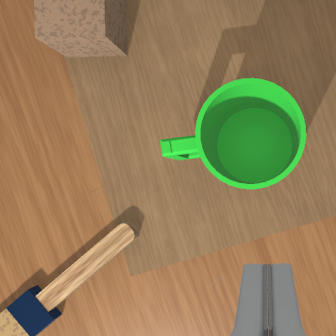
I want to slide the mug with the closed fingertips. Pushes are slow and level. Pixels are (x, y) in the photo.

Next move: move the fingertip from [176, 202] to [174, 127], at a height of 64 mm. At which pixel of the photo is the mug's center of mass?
[245, 142]

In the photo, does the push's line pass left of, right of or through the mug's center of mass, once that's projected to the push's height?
Left of it

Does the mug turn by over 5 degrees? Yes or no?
Yes
